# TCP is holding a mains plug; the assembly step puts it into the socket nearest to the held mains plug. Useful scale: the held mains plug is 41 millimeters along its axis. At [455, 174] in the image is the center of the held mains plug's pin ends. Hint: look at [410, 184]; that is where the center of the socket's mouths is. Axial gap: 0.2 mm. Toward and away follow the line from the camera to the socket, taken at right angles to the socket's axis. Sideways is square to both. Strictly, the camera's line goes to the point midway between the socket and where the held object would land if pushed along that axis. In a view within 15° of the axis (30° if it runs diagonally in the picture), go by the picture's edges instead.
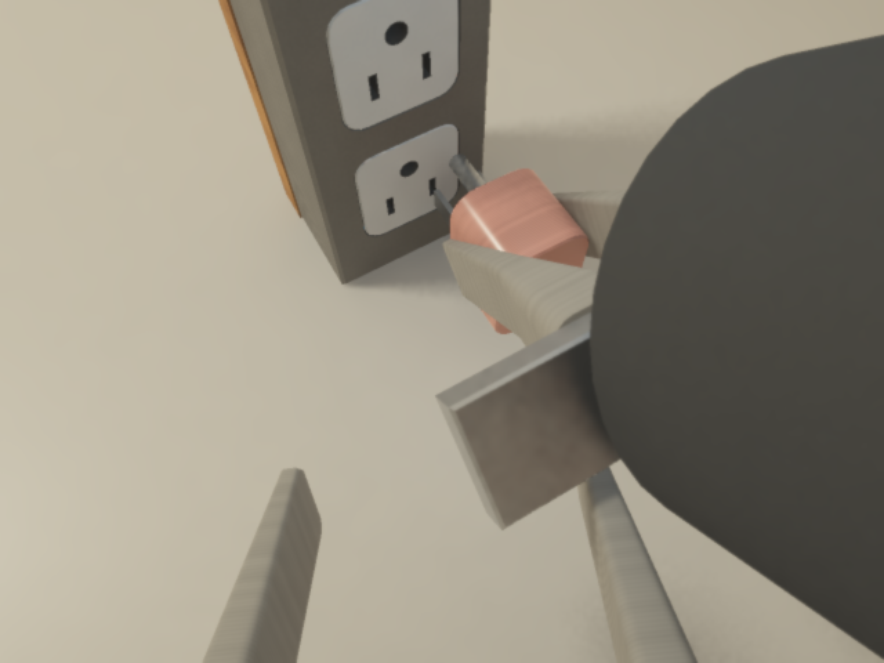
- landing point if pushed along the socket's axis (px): [455, 174]
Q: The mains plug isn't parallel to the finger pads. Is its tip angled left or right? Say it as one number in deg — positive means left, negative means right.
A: 0
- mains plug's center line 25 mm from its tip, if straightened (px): [505, 241]
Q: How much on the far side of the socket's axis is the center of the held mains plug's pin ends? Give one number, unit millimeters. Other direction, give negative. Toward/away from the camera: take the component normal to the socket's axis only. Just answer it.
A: 9
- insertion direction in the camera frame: [-0.49, -0.77, 0.40]
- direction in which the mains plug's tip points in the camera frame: [-0.49, -0.77, 0.41]
